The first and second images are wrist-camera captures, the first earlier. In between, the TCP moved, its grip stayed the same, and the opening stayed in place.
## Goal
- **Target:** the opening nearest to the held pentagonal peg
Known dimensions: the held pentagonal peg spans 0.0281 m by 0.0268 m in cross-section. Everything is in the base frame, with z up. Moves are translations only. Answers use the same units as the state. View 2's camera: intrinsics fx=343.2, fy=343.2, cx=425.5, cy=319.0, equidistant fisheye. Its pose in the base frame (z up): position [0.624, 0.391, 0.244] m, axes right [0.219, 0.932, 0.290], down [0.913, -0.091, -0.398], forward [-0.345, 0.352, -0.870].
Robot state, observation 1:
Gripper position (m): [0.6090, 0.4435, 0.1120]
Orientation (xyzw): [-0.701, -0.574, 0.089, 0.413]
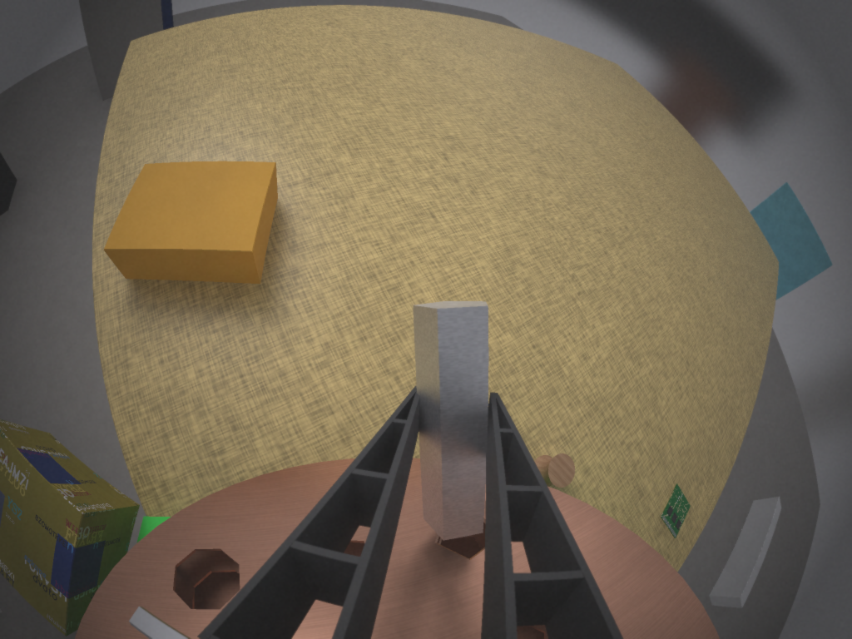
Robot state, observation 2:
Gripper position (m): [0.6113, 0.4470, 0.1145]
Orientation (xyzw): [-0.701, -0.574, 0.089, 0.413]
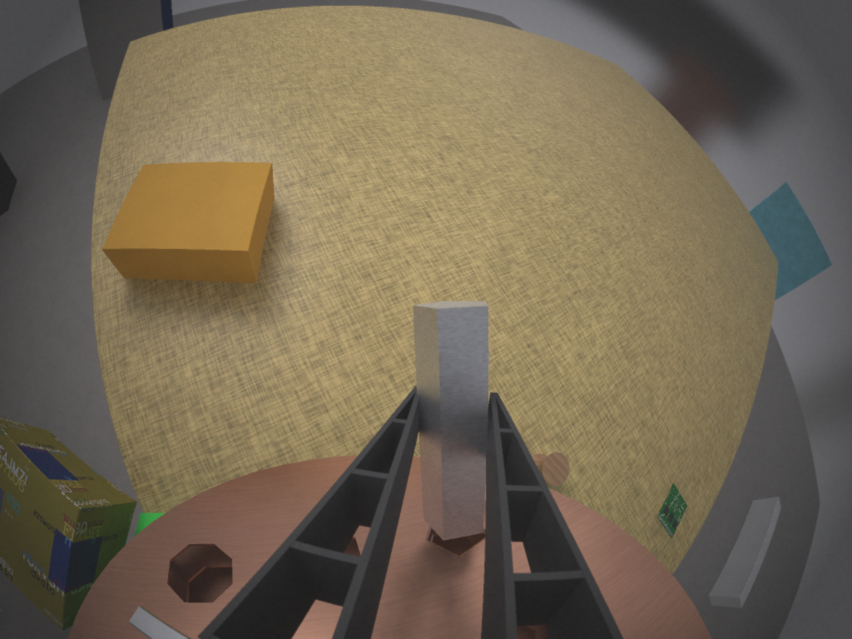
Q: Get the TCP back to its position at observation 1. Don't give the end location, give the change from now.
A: [-0.0023, -0.0035, -0.0025]
